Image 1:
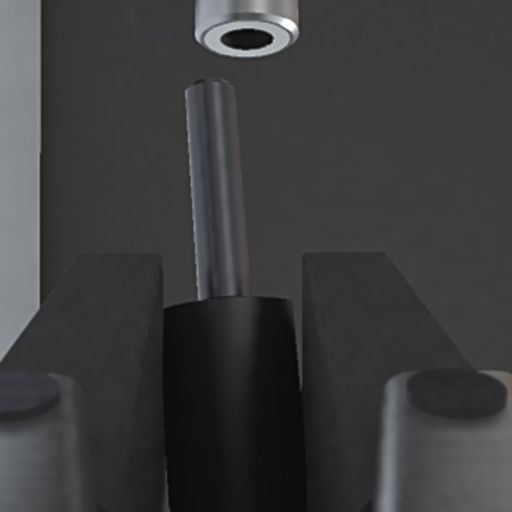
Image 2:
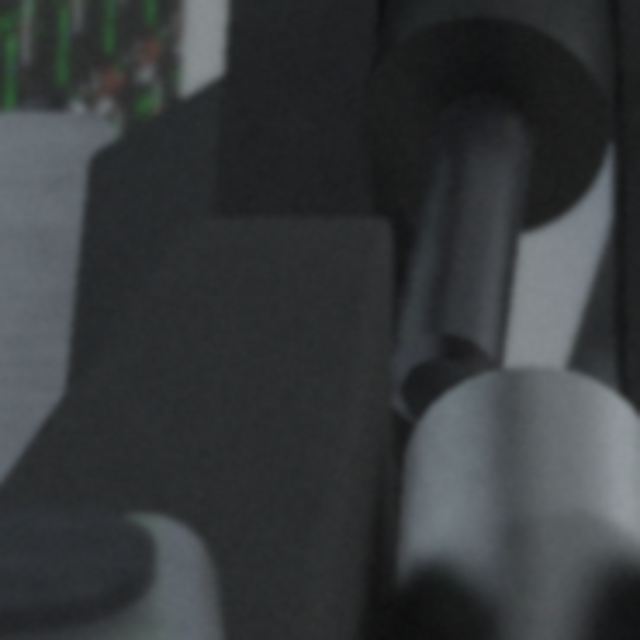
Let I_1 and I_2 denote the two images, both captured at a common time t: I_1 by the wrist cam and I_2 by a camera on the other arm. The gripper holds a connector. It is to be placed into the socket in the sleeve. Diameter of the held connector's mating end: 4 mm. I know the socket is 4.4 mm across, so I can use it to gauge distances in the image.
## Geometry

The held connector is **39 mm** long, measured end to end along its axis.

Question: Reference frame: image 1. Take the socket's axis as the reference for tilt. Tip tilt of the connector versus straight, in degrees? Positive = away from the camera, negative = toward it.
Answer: -3°

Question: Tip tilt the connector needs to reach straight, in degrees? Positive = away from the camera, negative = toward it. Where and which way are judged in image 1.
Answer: +3°

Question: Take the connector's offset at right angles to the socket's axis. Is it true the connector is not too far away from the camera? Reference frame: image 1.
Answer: No

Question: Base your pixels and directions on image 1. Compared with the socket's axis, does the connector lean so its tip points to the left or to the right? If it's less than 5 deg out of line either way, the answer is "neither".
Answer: neither
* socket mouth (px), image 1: (246,39)
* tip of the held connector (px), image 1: (209,83)
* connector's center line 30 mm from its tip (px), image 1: (237,476)
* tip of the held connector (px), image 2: (441,393)
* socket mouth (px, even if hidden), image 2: (531,471)
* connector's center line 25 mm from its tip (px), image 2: (498,47)
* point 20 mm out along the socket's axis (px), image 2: (531,183)
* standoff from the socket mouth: 4 mm
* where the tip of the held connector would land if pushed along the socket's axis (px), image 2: (438,451)
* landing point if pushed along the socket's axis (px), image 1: (209,43)
